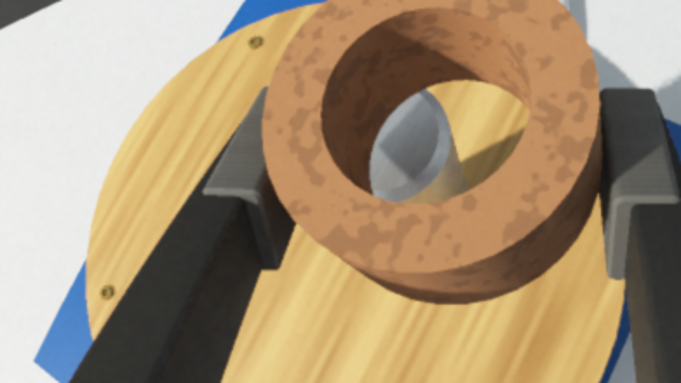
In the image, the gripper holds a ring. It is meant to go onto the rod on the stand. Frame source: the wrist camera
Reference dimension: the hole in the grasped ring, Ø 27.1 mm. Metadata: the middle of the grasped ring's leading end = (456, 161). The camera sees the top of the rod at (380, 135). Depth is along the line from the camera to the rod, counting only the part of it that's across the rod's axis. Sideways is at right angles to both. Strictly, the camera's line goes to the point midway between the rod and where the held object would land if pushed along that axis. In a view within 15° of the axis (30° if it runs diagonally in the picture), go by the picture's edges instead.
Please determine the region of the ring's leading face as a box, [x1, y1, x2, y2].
[320, 34, 602, 305]
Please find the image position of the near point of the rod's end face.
(401, 185)
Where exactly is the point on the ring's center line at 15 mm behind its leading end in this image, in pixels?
(434, 120)
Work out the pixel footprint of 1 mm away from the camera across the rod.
5.0
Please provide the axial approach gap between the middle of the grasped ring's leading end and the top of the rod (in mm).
20.3
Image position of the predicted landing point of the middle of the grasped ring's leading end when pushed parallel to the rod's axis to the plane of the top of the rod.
(467, 200)
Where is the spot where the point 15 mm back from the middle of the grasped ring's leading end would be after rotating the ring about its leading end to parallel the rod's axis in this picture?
(444, 122)
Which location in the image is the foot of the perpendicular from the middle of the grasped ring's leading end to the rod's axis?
(356, 87)
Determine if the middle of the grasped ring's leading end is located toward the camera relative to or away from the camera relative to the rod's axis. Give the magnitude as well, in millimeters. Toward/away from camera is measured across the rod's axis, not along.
18.0 mm toward
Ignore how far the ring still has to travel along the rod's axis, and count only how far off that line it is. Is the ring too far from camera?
No
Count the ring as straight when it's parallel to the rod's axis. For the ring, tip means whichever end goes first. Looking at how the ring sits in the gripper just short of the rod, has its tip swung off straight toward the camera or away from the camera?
Its tip has swung 3° toward the camera.
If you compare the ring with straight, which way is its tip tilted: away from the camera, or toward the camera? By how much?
Toward the camera, 3 degrees
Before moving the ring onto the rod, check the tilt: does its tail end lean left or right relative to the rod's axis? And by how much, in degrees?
5° left
